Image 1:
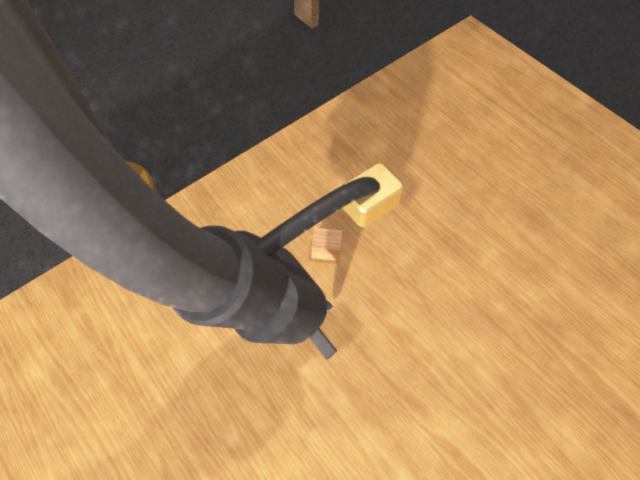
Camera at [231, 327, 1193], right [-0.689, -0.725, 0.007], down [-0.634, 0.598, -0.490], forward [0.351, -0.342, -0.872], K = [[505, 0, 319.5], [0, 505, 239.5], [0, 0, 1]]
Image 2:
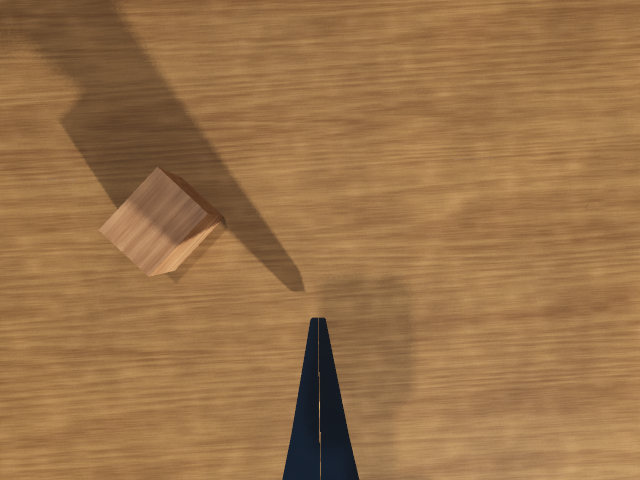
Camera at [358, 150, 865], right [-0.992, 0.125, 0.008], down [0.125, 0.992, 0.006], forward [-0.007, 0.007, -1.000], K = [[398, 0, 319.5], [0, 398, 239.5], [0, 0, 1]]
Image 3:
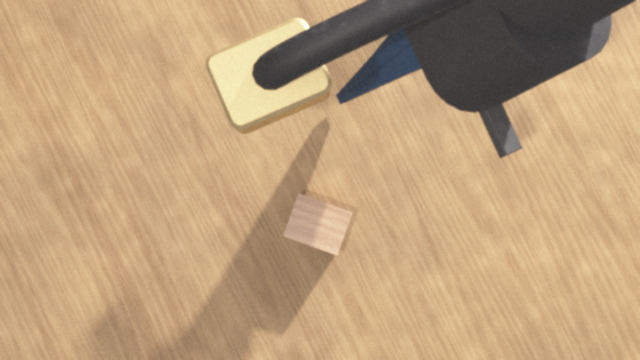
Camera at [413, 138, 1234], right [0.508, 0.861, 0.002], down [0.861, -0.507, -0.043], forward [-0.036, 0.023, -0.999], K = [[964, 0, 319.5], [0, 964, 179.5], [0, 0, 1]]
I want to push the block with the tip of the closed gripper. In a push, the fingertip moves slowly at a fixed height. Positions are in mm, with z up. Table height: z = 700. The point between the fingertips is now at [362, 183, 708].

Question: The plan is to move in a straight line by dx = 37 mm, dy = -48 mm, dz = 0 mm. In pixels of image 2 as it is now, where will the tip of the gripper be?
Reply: [208, 212]

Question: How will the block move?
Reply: It slides, and turns counterclockwise by about 15° (seen from above).

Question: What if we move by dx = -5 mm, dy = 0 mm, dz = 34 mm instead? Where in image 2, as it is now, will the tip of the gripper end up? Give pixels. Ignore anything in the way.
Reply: [336, 342]

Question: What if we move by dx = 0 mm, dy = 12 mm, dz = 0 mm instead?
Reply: [322, 353]

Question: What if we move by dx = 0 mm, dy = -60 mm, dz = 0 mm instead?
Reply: [299, 170]

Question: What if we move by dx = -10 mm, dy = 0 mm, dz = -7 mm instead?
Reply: [341, 315]
